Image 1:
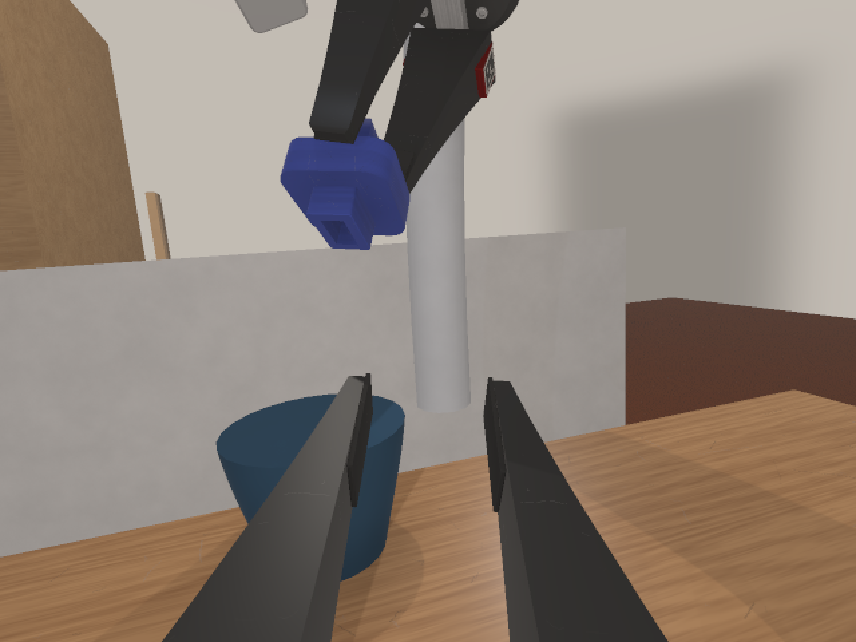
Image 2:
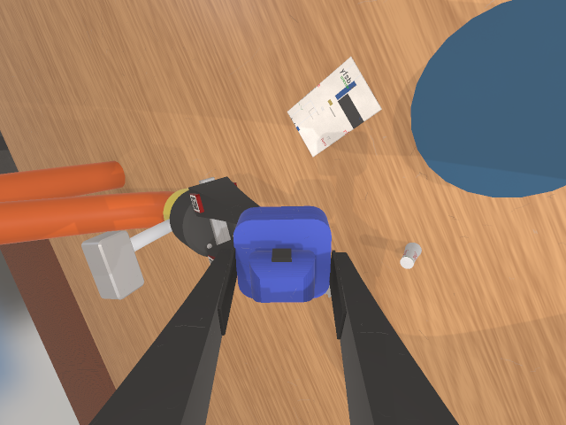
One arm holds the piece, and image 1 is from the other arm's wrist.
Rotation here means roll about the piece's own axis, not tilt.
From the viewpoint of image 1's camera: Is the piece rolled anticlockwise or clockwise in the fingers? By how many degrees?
Clockwise, 3°
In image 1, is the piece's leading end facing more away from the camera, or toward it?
Toward
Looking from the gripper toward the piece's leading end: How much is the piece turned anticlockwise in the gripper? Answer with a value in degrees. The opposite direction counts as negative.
3
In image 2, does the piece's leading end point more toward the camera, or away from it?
Away
